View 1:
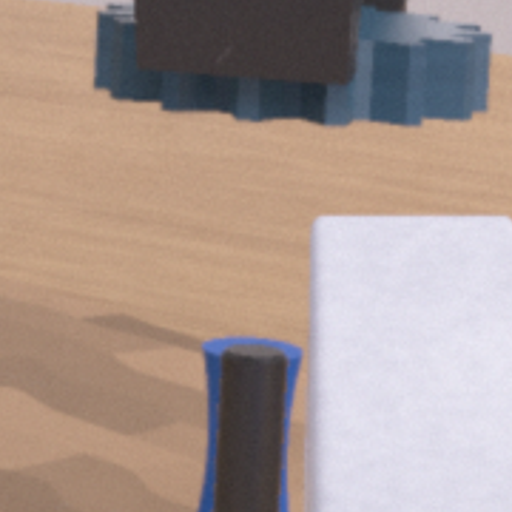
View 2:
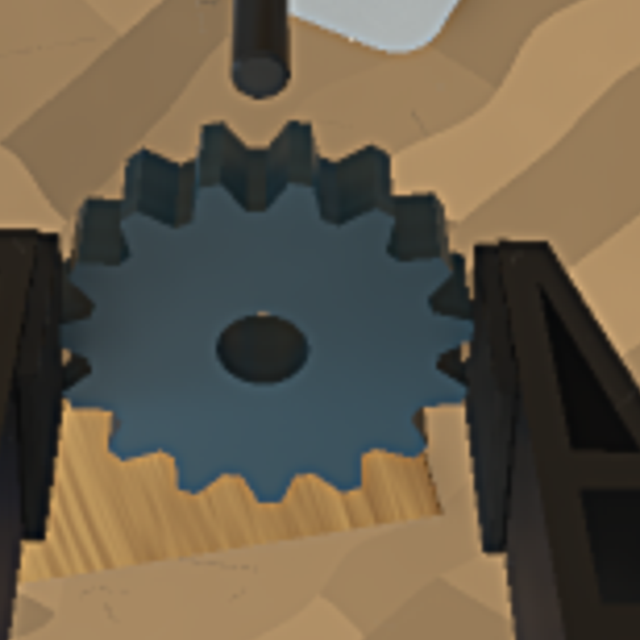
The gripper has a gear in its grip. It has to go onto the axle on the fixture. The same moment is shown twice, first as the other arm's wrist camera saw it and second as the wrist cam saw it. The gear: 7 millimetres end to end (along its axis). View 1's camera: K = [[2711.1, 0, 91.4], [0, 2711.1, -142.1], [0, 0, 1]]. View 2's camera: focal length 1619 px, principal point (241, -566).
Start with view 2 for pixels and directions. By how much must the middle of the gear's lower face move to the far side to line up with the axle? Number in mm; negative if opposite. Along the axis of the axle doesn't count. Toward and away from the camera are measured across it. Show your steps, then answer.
View 2: leading end at (263, 281), axle at (260, 78)
View 1: leading end at (289, 96), axle at (255, 350)
Let g be the gap along the axis, d the offset away from view 2's camera, and s the offset to the right in view 2
s ≈ 0.5 mm
In view 2 it looks 16.8 mm out along the axis: 0.65 g + 0.76 d = 16.8
In view 1 it looks 23.1 mm out along the axis: 0.98 g - 0.03 d + 0.22 s = 23.1
Solving: g = 23.5 mm, d = 2.0 mm
Final answer: -2.0
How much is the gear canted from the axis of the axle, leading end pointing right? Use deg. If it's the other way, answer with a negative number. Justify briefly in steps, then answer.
Leading end at (263, 281)
10 mm back along its center line: (262, 380)
If it were straight, that would be at (262, 380)
The difference has a component of 0.0 px left
At about 11.99 px/mm, that's 0.0 / 11.99 = 0.0 mm
Its rear end leans asin(0.0 / 10) = 0° that way
Final answer: 0
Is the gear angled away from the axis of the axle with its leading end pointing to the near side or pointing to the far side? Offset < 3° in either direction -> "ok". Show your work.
Leading end at (263, 281)
10 mm back along its center line: (262, 380)
If it were straight, that would be at (262, 380)
The difference has a component of 0.0 px to the near side
At about 9.01 px/mm, that's 0.0 / 9.01 = 0.0 mm
Its rear end leans asin(0.0 / 10) = 0° that way
Final answer: ok
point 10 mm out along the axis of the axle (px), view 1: (260, 242)
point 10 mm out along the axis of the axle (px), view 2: (259, 151)
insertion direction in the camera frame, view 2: [0.02, -0.33, 0.94]
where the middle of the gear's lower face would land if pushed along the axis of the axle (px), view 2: (265, 92)
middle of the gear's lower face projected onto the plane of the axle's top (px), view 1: (275, 350)
